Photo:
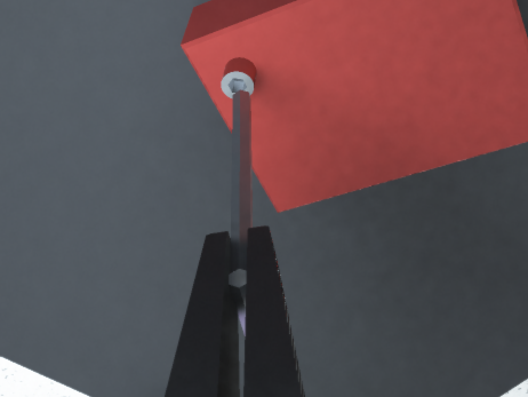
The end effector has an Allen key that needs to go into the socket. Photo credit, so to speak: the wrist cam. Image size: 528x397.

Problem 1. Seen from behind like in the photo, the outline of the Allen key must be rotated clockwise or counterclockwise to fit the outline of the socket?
counterclockwise

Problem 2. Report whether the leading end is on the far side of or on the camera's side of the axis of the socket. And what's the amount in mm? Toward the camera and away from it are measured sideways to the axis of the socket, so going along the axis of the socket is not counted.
camera's side, 2.3 mm

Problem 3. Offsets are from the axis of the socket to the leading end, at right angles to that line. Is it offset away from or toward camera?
Toward

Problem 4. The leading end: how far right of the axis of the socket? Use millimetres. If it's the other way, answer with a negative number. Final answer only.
1.2

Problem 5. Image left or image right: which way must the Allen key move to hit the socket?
Image left

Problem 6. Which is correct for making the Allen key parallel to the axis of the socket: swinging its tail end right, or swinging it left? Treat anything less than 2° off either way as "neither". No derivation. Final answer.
left

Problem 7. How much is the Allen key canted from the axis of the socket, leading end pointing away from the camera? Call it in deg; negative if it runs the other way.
0
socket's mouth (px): [237, 85]
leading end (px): [241, 96]
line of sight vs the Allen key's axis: 35°
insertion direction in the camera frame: [0.11, -0.62, 0.78]
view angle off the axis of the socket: 33°
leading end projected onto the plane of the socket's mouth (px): [245, 77]
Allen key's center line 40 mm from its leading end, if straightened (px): [209, 256]
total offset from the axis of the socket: 2.6 mm
